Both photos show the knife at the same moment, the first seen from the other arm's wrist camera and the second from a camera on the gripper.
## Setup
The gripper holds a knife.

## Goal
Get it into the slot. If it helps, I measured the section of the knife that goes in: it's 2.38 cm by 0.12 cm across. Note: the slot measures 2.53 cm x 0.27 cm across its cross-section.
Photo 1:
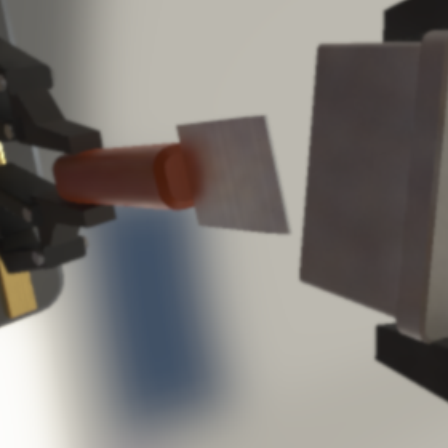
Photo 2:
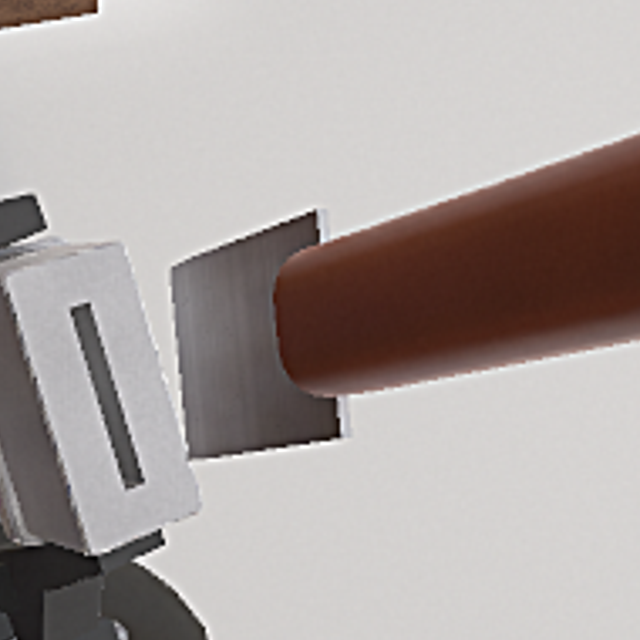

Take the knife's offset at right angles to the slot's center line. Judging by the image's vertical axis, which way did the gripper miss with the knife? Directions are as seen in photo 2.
Up

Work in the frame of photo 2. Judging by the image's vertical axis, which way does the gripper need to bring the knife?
Down

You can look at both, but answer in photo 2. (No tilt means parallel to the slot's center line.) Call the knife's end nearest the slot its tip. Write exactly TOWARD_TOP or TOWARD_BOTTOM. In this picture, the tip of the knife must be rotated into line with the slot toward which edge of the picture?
TOWARD_TOP

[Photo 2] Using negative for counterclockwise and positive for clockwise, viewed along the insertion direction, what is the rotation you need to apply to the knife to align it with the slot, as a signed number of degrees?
-14°

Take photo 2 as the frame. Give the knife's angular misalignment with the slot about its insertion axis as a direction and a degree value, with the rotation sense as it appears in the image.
clockwise 14 deg
